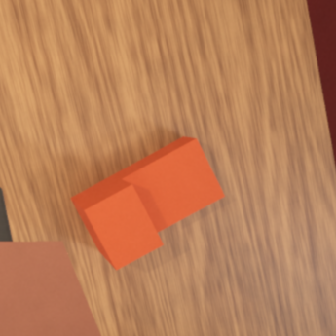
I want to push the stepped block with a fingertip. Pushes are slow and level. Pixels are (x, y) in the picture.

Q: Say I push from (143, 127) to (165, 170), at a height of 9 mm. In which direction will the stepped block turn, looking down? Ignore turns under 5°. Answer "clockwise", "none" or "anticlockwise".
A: clockwise
